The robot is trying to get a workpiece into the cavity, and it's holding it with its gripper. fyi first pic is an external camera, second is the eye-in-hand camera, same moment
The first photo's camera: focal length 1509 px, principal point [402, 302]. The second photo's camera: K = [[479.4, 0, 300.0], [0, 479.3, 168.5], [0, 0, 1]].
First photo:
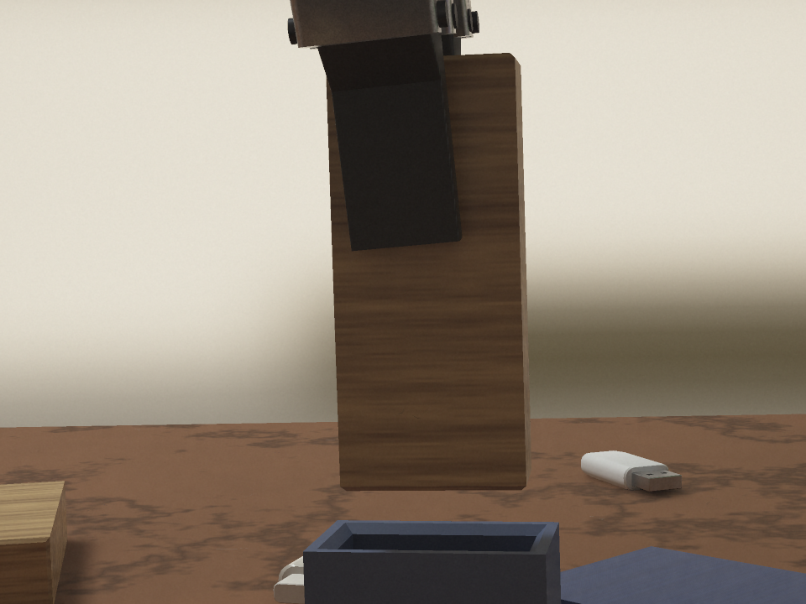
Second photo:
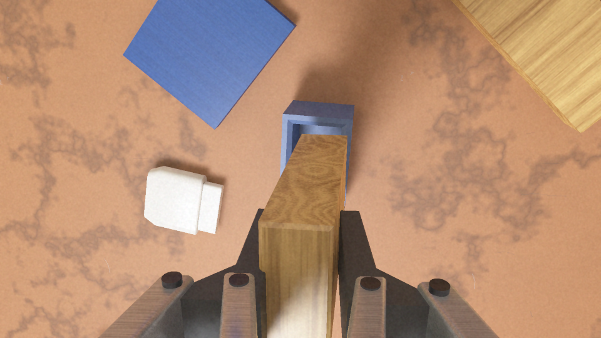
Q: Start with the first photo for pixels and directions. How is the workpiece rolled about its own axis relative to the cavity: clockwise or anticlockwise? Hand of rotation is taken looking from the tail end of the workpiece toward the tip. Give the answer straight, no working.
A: Anticlockwise
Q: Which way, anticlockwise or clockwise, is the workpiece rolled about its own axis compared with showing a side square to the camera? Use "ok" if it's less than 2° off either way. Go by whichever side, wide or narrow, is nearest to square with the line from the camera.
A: Clockwise
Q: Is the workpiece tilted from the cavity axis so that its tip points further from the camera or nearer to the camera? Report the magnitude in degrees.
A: 0°
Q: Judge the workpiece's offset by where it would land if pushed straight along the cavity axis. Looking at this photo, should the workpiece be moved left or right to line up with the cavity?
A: It should be moved left.
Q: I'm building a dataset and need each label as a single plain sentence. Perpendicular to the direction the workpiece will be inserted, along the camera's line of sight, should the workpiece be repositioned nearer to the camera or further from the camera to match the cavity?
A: It should be repositioned further from the camera.
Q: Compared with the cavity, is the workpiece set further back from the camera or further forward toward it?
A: Further forward
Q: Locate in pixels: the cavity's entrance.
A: [435, 536]
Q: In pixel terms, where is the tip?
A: [438, 482]
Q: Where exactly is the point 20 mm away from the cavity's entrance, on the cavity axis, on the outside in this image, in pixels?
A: [432, 436]
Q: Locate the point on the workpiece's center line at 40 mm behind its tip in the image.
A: [431, 277]
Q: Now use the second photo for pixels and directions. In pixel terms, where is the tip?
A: [323, 176]
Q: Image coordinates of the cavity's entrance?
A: [313, 170]
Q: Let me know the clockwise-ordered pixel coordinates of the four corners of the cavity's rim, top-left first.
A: [292, 124], [341, 128], [334, 213], [287, 209]
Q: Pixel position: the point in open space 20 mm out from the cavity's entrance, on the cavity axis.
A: [308, 187]
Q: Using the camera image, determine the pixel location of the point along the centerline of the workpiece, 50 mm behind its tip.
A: [309, 233]
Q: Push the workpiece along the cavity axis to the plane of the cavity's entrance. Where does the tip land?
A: [325, 167]
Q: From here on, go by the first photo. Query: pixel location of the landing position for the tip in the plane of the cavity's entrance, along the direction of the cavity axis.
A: [439, 542]
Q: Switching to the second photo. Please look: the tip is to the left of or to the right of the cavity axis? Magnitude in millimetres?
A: Right, 4.6 mm
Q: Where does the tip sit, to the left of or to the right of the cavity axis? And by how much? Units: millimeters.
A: Right, 4.6 mm
